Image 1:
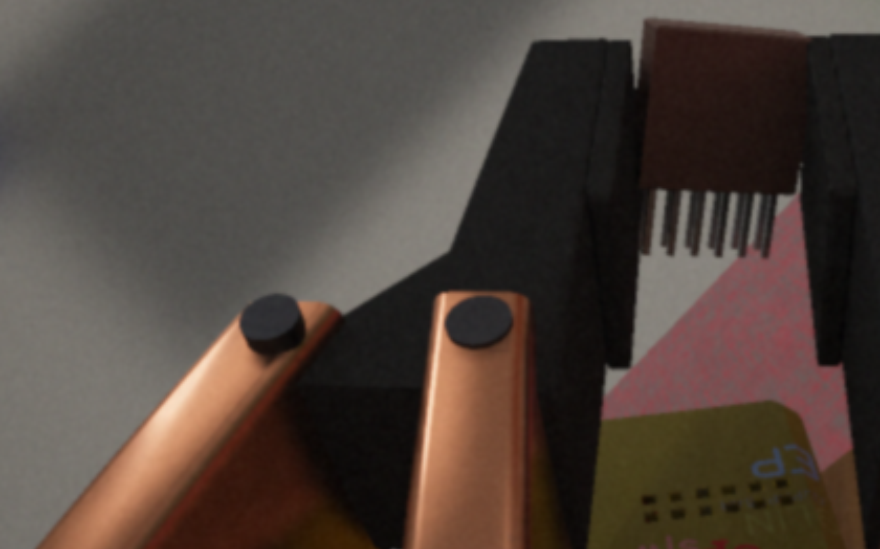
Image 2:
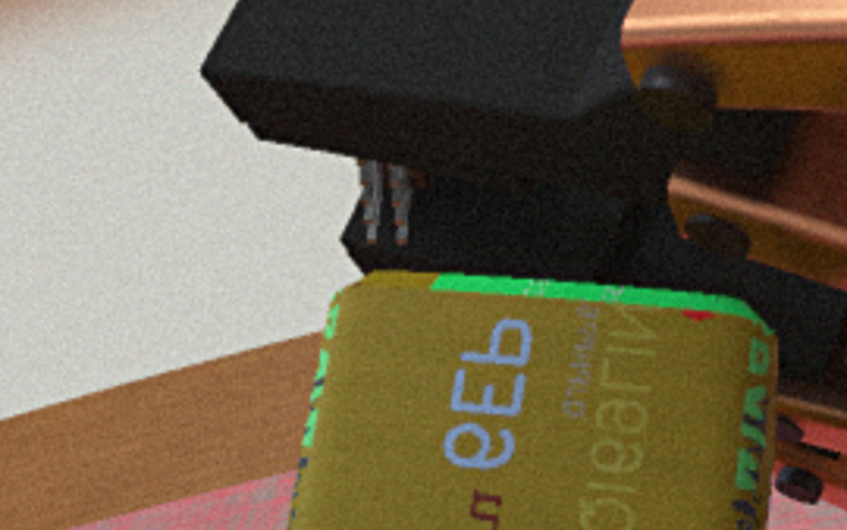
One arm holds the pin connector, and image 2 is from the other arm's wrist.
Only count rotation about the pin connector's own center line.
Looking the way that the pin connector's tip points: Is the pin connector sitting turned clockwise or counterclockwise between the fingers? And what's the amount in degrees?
Counterclockwise, 16°
